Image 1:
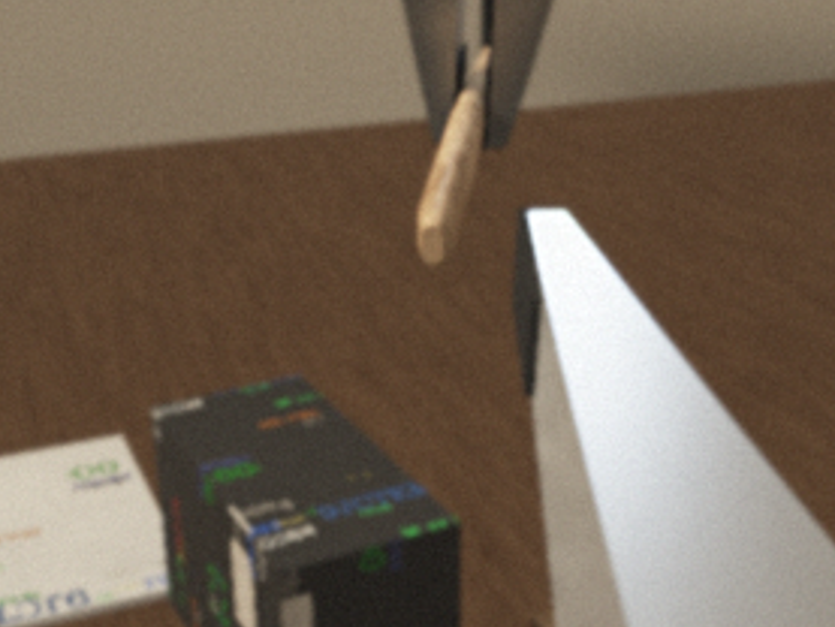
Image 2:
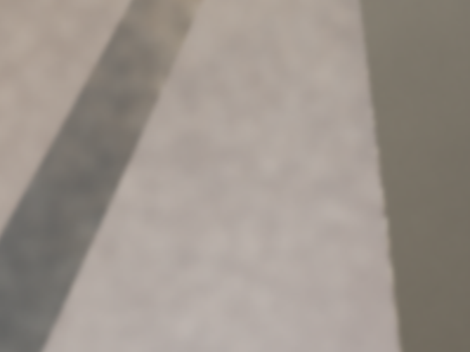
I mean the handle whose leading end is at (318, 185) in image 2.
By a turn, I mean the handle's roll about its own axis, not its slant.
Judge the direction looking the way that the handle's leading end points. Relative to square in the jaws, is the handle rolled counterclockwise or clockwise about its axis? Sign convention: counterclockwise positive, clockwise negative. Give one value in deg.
-4

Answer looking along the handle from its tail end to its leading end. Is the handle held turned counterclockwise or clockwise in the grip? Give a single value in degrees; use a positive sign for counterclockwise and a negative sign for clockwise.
-4

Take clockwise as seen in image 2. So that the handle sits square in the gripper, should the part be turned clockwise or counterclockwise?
Counterclockwise

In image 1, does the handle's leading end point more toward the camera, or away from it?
Toward

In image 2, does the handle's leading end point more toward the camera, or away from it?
Away

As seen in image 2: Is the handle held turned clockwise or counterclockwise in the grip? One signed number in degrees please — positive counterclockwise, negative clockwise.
-4
